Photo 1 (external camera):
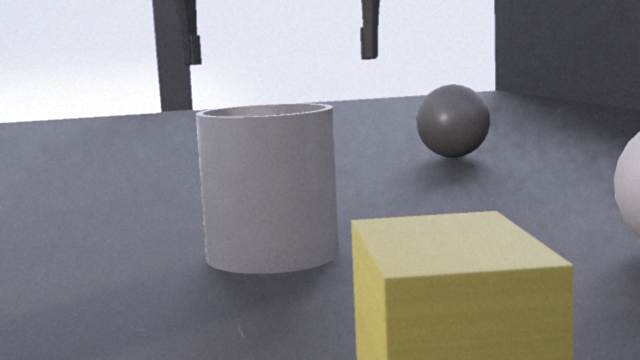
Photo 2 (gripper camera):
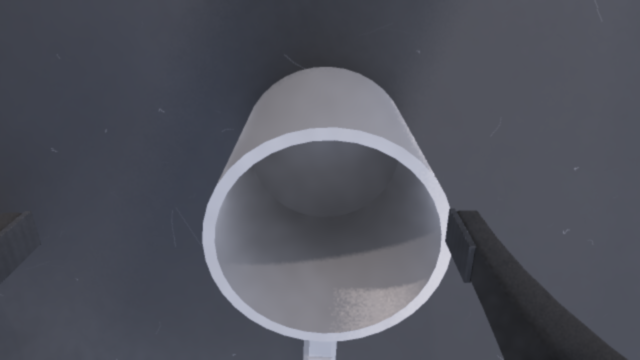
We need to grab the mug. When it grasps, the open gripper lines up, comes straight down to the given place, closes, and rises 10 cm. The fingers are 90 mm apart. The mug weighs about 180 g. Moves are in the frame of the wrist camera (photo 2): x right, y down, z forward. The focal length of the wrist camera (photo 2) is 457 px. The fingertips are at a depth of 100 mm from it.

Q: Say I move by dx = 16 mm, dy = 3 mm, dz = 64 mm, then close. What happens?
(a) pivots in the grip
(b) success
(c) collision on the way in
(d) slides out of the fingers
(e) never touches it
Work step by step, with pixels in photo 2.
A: Open fingertips: (191, 218) and (441, 216)
Their height above the table: 49 mm
Way in: clear.
The fingers overlap it by 31 mm from their tips.
Width at the pads: 71 mm
Once gripped, the pads press on it head-on.
Weight: about 180 g
Center of mass: (325, 195), 2 mm horizontally from the middle of where it's gripped
The pads can hold that.
Answer: b

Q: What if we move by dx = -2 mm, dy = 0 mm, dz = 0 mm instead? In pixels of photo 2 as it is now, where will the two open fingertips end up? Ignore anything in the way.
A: (27, 227) and (437, 224)
